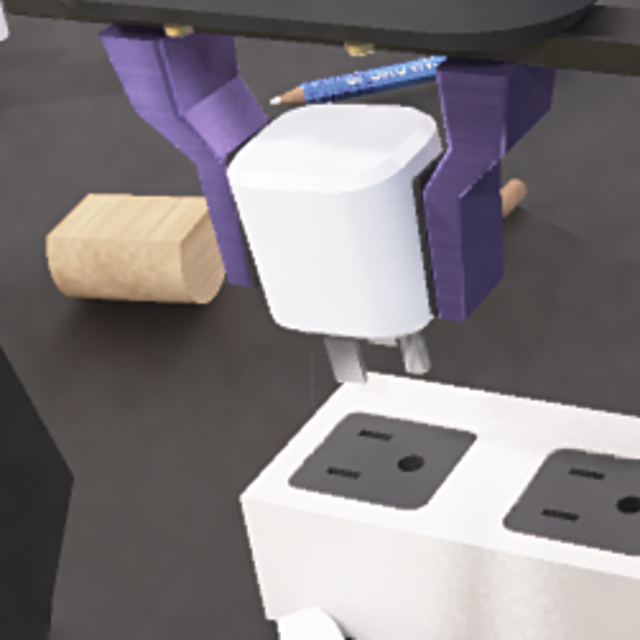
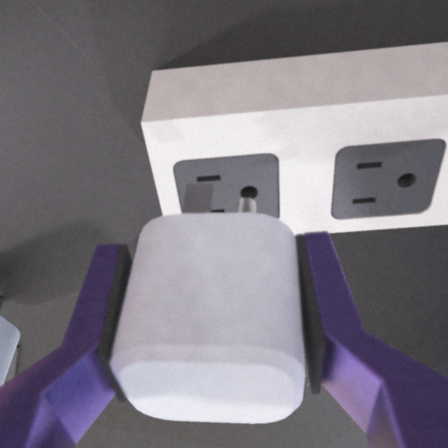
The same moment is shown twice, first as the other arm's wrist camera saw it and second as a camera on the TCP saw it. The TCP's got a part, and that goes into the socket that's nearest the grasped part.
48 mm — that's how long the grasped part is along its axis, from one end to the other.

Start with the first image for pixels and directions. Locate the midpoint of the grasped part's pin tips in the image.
(392, 365)
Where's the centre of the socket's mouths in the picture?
(383, 458)
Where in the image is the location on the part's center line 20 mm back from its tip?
(367, 276)
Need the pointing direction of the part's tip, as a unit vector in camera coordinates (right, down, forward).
[0.17, 0.83, 0.53]
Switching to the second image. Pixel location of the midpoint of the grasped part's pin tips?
(223, 203)
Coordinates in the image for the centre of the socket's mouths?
(228, 194)
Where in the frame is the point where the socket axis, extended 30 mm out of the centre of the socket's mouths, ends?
(231, 274)
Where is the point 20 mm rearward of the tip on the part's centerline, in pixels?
(218, 267)
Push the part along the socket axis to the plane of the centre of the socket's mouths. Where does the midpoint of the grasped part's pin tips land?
(222, 167)
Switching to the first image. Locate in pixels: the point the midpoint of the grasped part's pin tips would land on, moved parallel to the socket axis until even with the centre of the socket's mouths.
(402, 429)
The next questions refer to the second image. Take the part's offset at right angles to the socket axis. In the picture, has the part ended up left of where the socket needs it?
Yes
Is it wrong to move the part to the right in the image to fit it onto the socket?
No
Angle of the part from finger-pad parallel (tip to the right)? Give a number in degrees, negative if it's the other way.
4
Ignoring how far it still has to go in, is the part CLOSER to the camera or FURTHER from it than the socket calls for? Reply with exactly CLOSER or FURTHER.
CLOSER
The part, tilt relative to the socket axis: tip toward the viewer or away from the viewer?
toward
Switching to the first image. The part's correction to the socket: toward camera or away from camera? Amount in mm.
Toward camera, 8.6 mm.
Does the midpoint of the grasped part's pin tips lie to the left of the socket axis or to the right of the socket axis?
right
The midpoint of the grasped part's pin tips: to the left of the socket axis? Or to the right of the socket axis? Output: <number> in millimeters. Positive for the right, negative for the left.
4.4
